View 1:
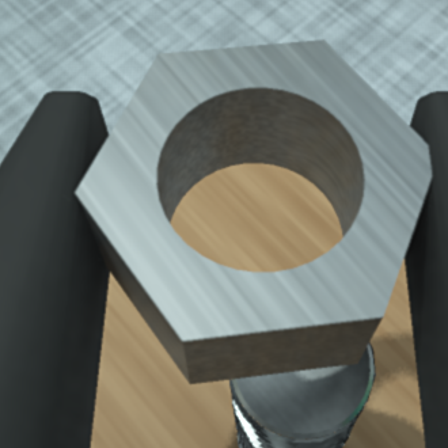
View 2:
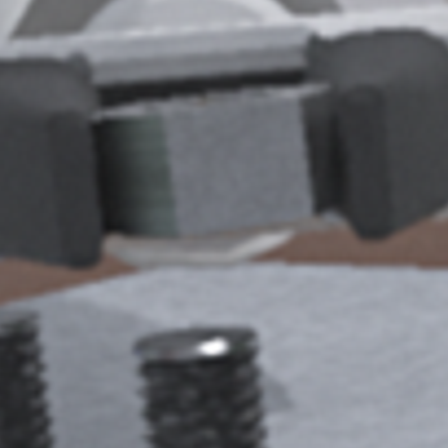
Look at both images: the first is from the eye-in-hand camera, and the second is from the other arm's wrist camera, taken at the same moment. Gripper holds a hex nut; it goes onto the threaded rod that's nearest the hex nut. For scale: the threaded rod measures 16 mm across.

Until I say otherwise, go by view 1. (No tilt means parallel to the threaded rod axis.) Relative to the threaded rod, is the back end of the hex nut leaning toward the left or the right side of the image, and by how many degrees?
Toward the right side, 2 degrees
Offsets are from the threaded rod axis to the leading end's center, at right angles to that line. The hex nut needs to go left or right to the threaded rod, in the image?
Right
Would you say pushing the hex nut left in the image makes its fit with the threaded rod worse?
Yes
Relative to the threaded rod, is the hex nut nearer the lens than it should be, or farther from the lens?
Farther
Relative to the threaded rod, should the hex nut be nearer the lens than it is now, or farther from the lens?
Nearer
